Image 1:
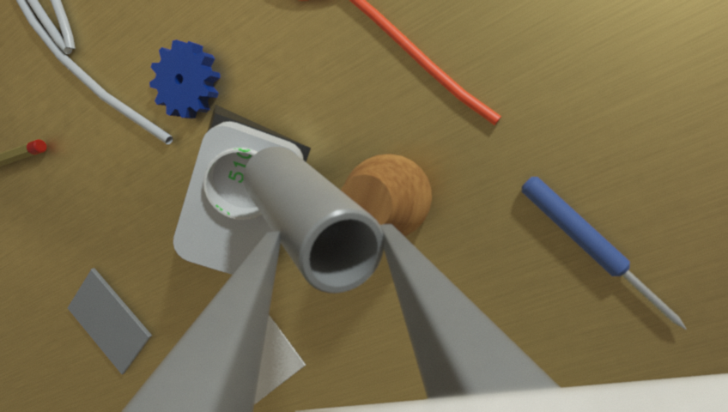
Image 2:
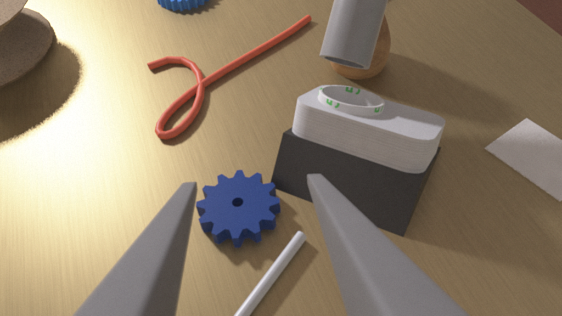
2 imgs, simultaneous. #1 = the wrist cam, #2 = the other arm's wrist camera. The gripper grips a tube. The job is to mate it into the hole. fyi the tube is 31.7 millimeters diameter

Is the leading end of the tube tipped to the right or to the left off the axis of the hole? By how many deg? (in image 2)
Left, 3°
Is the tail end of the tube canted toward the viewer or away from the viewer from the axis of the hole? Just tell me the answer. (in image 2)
Away
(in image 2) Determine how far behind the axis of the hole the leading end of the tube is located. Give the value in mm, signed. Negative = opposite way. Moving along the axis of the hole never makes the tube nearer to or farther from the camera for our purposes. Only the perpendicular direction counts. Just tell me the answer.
19.3
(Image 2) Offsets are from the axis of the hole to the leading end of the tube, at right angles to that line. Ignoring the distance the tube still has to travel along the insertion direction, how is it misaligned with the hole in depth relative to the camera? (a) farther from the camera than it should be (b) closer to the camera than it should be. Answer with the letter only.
a
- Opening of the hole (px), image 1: (240, 185)
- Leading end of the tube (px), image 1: (274, 177)
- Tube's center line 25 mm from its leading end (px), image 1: (288, 192)
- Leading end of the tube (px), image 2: (344, 62)
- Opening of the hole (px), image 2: (352, 95)
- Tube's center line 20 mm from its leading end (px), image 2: (352, 30)
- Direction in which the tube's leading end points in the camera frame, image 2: [-0.26, 0.96, 0.09]
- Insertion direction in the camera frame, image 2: [-0.16, 0.90, 0.41]
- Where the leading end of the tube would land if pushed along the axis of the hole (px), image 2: (339, 84)
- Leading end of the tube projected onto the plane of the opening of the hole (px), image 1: (277, 171)
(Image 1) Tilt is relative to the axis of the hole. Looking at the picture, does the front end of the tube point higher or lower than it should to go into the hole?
higher
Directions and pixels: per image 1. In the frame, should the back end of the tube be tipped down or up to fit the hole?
up
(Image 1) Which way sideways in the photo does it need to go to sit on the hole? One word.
left
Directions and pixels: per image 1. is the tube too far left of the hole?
no
